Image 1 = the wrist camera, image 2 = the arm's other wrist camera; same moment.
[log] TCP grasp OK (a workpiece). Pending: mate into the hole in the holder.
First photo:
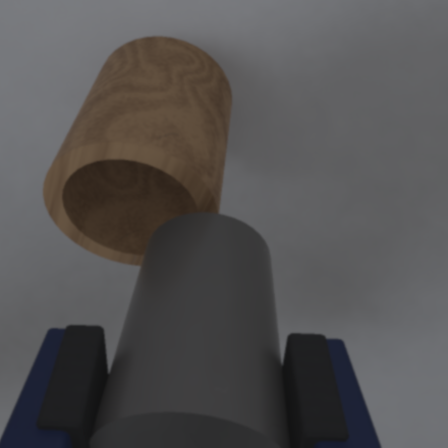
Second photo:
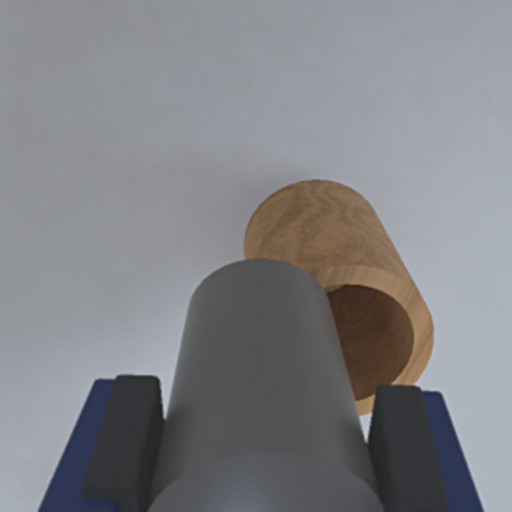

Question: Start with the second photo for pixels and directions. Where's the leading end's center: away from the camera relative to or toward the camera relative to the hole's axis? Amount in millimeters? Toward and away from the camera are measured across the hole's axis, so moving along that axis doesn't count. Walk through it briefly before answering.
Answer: The second photo: leading end at (259, 317), hole at (342, 346)
The first photo: leading end at (207, 259), hole at (130, 211)
Let g be the gap along the axis, d the offset away from the second photo's camera, and s the offset to the right in the second photo
s ≈ -15.7 mm
In the second photo it looks -9.5 mm out along the axis: 0.64 g + 0.77 d + 0.07 s = -9.5
In the first photo it looks 5.5 mm out along the axis: 0.76 g - 0.58 d + 0.3 s = 5.5
Solving: g = 3.1 mm, d = -13.5 mm
Answer: toward, 13.5 mm
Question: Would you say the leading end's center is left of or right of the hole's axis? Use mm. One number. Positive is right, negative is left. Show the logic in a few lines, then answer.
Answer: Leading end at (259, 317), hole at (342, 346)
Gap along the axis ≈ 3.1 mm
Pushed straight in, it lands at (258, 308)
Its miss has a component of 75.5 px left
Scale that way ≈ 4.79 px/mm
Offset = 75.5 / 4.79 = 15.8 mm
Answer: -15.8
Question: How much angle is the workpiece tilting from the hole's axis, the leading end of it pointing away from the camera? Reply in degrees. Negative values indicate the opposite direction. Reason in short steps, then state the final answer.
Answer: Leading end at (259, 317)
30 mm back along its center line: (263, 449)
If it were straight, that would be at (269, 436)
The difference has a component of 12.1 px away from the camera
At about 5.03 px/mm, that's 12.1 / 5.03 = 2.4 mm
Its back end leans asin(2.4 / 30) = 5° that way, so its leading end points toward the camera
Answer: -5
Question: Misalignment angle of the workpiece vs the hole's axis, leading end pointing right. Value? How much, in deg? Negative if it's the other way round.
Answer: 3
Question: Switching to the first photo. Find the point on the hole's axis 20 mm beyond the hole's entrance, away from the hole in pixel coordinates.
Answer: (106, 287)
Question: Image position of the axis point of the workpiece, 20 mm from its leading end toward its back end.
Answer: (200, 336)
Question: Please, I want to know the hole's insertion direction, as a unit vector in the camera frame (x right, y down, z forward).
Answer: [0.12, -0.63, 0.76]
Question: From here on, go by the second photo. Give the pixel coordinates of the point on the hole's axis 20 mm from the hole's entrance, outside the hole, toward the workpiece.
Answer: (363, 418)
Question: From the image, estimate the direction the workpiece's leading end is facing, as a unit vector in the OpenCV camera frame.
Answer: [-0.04, -0.43, 0.90]
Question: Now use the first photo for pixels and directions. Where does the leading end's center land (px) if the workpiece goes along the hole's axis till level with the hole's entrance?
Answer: (209, 248)
